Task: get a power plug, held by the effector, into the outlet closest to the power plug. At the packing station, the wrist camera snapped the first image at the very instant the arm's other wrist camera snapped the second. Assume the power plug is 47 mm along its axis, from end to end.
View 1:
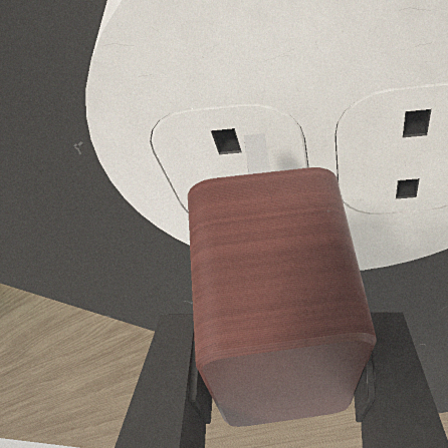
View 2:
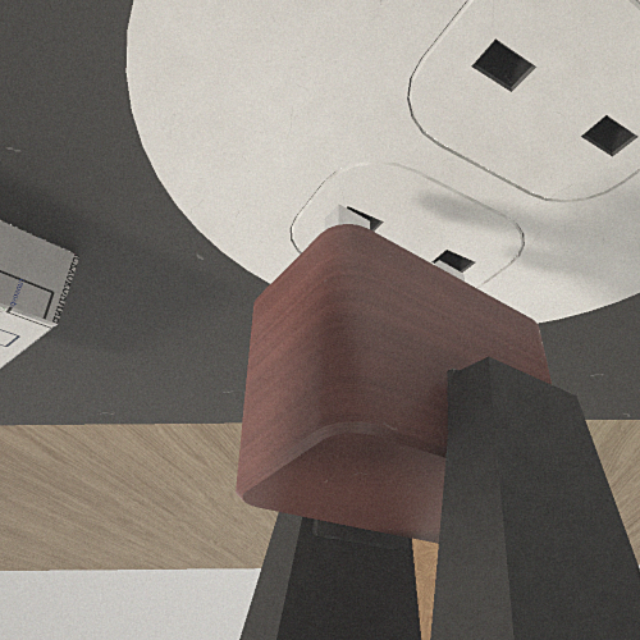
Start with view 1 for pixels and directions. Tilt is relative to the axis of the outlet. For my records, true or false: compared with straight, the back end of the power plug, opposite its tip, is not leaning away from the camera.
True
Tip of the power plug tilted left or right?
Left
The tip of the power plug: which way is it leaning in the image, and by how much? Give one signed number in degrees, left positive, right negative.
7°
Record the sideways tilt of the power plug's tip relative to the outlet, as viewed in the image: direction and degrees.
Left, 7°
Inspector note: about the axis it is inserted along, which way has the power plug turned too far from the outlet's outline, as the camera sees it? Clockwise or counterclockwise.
clockwise
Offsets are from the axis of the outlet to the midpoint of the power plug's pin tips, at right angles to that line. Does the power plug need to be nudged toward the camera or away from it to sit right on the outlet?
Away from it
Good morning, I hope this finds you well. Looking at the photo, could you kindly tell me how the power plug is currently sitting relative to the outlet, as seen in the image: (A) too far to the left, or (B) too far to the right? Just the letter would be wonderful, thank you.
B
